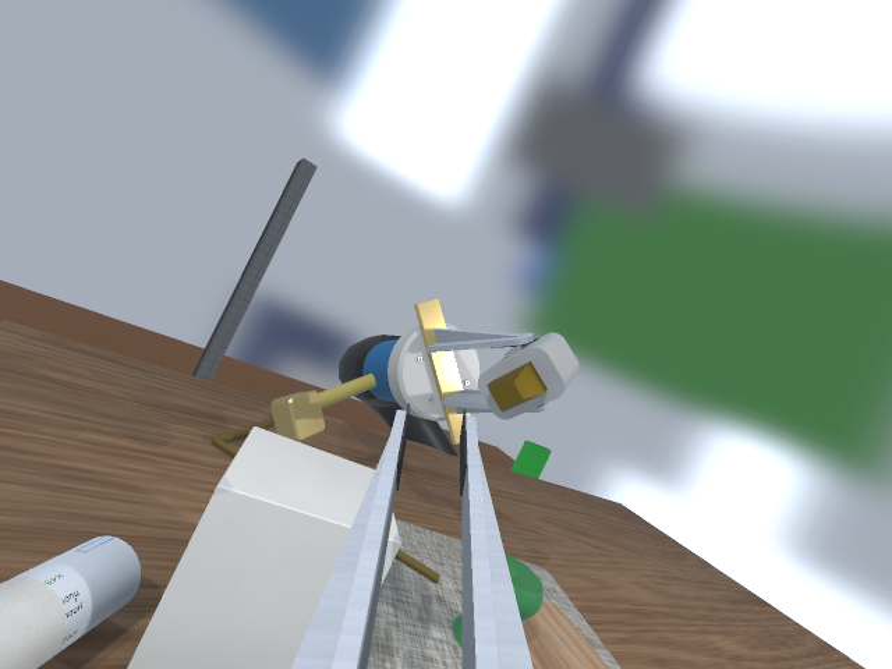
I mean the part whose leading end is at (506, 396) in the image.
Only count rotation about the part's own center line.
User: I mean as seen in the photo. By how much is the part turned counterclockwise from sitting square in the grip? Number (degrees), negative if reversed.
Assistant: 18
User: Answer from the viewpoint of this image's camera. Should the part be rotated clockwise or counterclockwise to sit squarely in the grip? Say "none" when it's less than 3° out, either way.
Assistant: clockwise
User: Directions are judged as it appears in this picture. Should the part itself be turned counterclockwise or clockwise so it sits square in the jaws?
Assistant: clockwise
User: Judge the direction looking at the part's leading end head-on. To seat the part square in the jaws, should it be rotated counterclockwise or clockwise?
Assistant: clockwise
